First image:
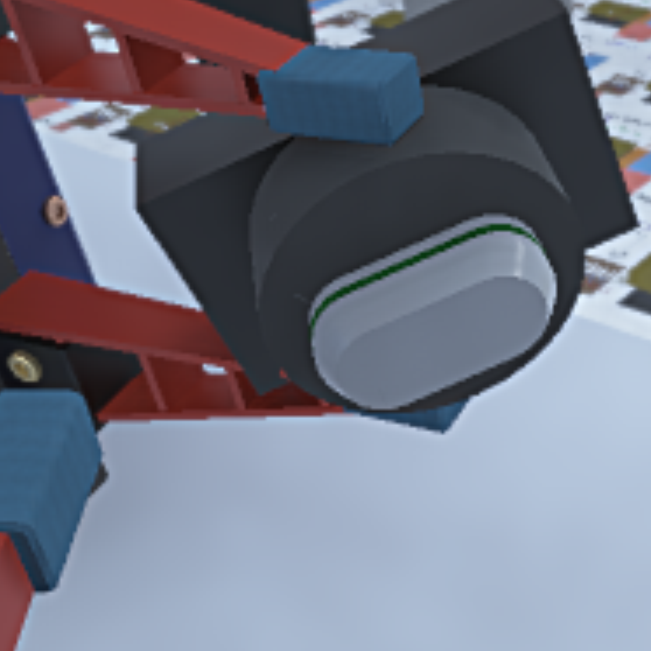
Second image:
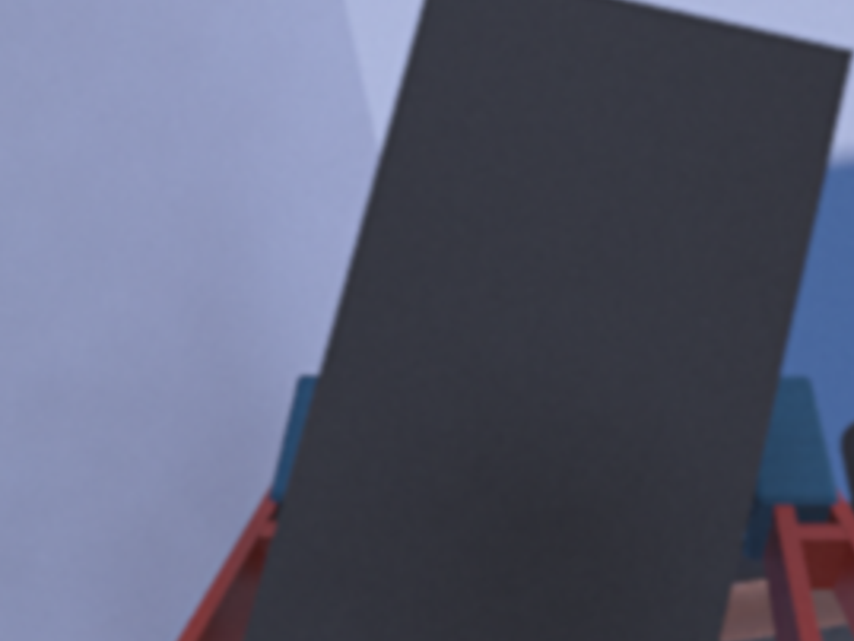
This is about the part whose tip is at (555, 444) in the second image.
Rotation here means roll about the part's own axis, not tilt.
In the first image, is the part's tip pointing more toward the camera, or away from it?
toward
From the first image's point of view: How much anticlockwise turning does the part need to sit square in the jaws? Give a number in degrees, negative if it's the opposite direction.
-14
